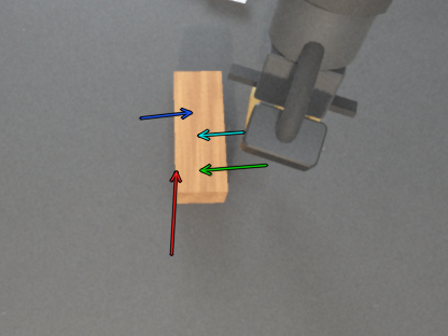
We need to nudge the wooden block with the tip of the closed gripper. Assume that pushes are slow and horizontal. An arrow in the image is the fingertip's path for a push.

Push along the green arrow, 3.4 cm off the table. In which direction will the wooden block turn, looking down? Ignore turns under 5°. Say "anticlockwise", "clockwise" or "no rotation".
clockwise
